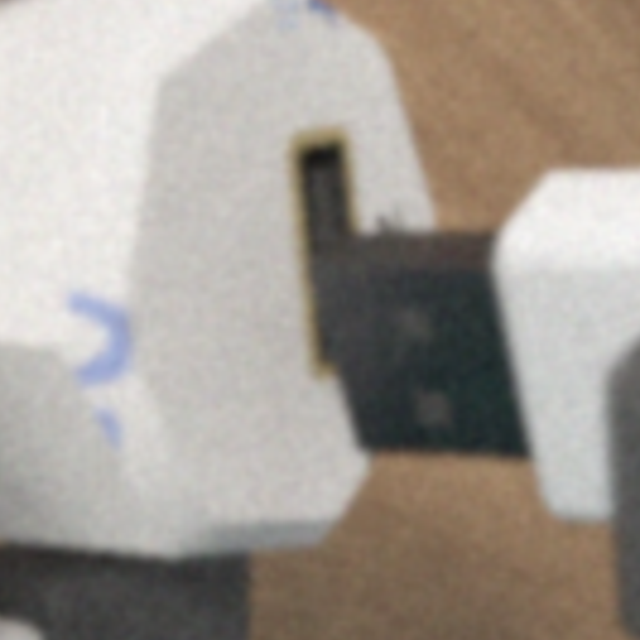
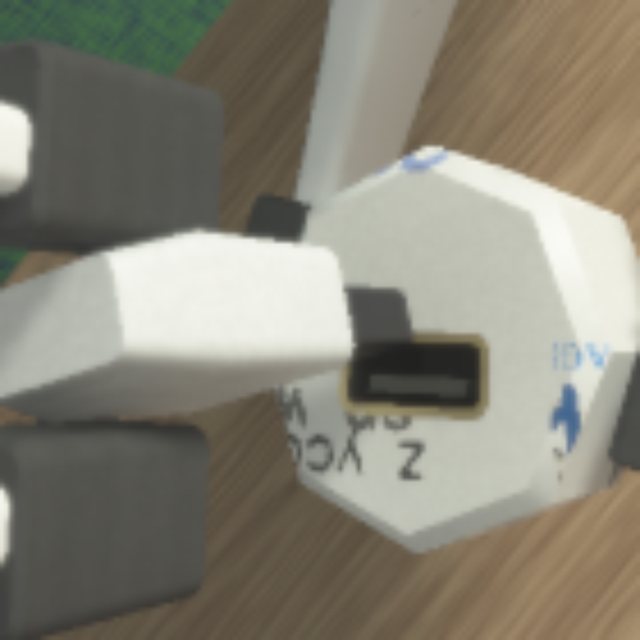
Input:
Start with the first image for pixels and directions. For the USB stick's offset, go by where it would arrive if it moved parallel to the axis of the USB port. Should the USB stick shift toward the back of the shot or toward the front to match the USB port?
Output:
Toward the back

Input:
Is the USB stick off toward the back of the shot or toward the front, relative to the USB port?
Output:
Toward the front

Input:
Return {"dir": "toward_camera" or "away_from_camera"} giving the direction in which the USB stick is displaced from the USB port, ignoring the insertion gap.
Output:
{"dir": "toward_camera"}

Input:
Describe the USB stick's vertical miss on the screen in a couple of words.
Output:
Too far down

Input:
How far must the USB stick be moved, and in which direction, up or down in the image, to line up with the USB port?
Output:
5.1 mm up

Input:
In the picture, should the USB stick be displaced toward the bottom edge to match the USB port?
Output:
No

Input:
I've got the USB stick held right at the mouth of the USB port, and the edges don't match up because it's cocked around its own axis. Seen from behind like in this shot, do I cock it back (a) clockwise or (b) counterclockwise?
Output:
a

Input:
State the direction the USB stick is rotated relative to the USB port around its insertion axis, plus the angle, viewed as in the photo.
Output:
counterclockwise, 15.3°

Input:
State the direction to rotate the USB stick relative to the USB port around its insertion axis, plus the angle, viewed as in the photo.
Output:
clockwise, 15.3°

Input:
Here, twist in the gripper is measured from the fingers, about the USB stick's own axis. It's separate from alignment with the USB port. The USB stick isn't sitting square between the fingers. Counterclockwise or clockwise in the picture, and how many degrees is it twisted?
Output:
Counterclockwise, 15.3°
